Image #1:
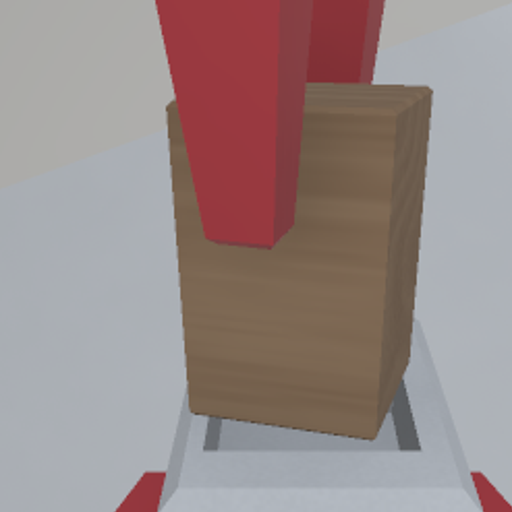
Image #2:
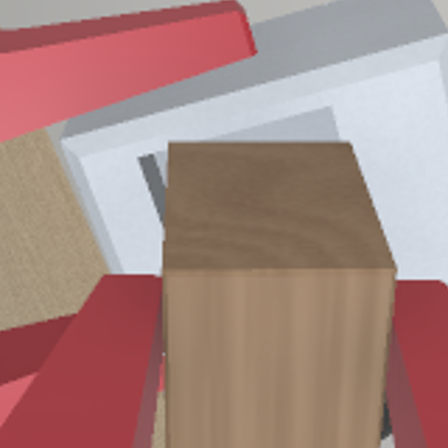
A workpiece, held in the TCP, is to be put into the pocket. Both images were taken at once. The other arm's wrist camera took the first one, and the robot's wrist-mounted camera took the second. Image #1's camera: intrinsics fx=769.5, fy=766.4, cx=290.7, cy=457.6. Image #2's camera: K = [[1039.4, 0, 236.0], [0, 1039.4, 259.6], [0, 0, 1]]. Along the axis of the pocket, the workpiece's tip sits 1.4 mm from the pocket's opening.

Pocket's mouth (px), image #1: (310, 397)
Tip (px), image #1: (306, 388)
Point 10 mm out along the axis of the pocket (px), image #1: (311, 324)
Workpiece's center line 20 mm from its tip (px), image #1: (308, 227)
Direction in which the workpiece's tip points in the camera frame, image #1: [0.00, 0.86, 0.52]
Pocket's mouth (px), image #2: (260, 219)
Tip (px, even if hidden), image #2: (257, 221)
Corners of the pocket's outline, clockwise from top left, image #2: (137, 157), (331, 105), (376, 277), (196, 320)
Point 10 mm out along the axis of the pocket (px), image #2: (260, 256)
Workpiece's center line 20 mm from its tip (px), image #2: (267, 300)
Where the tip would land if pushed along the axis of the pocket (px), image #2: (257, 216)
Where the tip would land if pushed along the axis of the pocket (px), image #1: (306, 398)
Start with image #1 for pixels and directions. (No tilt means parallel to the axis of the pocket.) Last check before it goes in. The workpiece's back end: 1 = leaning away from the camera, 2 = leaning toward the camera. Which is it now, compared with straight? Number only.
1
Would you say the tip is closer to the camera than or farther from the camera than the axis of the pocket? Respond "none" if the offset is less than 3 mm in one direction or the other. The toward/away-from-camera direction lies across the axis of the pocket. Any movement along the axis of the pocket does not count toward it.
none
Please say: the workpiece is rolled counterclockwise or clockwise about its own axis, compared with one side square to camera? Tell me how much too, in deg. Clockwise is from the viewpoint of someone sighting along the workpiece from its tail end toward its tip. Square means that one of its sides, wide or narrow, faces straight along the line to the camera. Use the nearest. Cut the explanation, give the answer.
16° clockwise
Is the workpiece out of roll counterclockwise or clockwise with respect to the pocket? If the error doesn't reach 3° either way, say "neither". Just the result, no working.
Clockwise
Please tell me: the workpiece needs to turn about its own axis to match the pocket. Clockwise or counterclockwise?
Counterclockwise
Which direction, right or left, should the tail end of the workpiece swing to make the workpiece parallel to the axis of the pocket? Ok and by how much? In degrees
0°
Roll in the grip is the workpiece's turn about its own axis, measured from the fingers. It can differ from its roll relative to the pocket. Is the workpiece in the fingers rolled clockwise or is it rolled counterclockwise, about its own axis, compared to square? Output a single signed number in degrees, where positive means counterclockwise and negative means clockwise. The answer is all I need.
0
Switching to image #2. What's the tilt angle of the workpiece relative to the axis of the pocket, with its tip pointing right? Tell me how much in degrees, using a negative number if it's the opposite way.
-3
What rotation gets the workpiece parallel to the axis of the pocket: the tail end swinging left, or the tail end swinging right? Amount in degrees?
3° left
